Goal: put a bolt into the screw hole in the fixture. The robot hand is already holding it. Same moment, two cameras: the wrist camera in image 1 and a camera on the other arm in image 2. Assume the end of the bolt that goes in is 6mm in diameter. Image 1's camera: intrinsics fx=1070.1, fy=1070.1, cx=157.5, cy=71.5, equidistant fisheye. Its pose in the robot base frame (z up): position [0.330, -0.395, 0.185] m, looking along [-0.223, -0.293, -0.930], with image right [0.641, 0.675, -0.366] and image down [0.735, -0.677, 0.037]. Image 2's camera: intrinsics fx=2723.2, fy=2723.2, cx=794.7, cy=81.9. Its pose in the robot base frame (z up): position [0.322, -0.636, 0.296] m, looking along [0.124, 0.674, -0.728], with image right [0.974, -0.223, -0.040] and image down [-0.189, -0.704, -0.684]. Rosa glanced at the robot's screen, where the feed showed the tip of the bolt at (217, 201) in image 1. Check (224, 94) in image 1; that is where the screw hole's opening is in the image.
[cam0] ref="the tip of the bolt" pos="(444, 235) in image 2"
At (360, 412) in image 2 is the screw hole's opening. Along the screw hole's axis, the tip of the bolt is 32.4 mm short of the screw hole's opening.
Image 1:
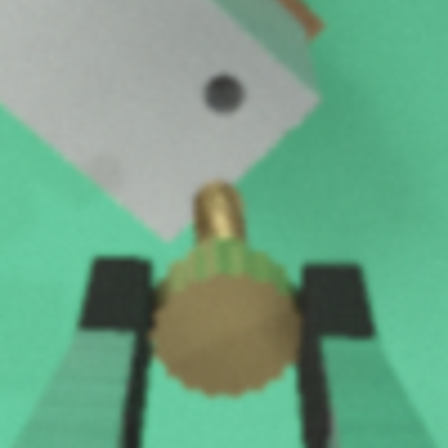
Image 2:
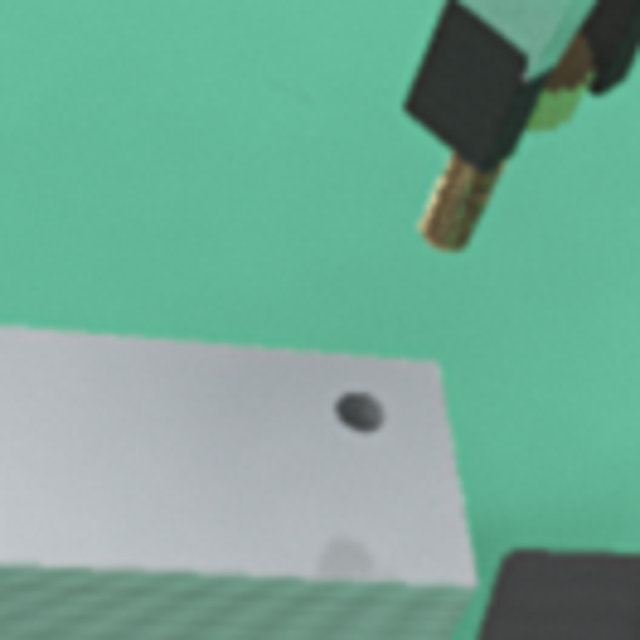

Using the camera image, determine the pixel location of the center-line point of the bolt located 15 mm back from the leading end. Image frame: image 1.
(222, 265)

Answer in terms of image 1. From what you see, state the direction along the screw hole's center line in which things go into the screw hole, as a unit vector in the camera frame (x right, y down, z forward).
[0.06, -0.35, 0.94]

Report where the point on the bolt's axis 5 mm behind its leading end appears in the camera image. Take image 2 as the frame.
(458, 203)

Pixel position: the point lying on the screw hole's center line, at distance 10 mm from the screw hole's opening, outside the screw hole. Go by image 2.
(385, 358)

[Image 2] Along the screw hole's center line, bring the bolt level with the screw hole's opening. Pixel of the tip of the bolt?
(360, 418)

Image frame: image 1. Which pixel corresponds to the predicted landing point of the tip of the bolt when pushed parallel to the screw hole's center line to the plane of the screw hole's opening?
(218, 98)

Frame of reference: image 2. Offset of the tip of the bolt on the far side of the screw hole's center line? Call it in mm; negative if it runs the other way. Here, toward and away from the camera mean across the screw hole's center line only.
-1

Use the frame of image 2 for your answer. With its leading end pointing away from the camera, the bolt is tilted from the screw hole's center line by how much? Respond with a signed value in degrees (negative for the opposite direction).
-2

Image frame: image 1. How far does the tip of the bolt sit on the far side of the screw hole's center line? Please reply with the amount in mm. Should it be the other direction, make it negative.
1

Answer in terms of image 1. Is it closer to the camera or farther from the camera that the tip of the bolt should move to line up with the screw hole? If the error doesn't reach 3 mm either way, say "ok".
ok
